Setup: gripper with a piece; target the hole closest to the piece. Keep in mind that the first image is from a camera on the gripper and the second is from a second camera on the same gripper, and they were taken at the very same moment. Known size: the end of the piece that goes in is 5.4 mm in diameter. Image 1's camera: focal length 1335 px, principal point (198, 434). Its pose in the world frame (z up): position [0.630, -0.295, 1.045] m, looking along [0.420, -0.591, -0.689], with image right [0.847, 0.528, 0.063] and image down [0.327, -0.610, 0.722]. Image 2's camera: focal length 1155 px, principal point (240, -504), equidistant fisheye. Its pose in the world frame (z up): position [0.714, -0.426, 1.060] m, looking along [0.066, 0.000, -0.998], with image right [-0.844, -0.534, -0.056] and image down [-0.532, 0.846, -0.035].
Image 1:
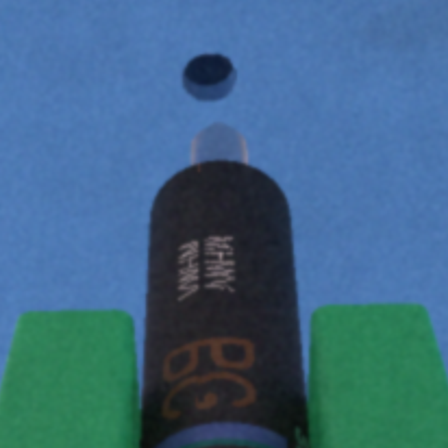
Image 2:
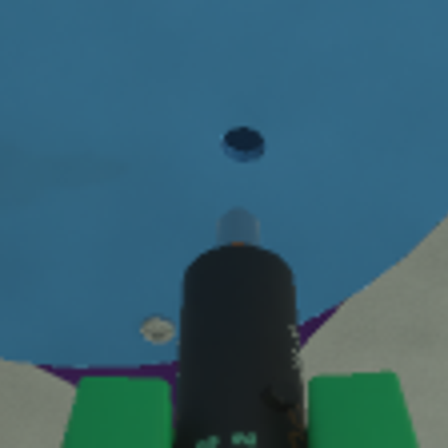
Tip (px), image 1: (218, 135)
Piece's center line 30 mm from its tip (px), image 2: (239, 377)
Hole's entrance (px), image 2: (243, 145)
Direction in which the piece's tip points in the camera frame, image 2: [-0.01, 0.00, 1.00]
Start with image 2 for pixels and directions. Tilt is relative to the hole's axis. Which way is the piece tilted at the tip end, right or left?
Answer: Left
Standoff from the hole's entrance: 14 mm
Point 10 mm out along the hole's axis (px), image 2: (238, 183)
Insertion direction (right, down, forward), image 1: [-0.06, -0.72, 0.69]
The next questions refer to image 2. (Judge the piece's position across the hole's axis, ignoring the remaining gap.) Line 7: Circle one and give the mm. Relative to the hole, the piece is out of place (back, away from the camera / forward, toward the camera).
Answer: Back, away from the camera, 2 mm
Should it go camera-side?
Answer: Yes.
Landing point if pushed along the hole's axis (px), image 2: (244, 159)
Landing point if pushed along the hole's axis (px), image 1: (208, 57)
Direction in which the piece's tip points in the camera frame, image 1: [0.00, -0.70, 0.72]
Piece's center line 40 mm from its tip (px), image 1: (224, 424)
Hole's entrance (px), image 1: (209, 77)
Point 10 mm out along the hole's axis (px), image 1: (216, 132)
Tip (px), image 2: (237, 215)
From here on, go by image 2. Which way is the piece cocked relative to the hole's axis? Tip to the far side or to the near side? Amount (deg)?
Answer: Near side, 2 degrees
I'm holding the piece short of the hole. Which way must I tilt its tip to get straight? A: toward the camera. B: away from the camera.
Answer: B
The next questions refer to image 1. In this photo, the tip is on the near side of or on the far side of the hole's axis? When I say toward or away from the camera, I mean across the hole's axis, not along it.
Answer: Near side
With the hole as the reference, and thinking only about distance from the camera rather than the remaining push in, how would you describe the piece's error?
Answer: Closer to the camera than the target
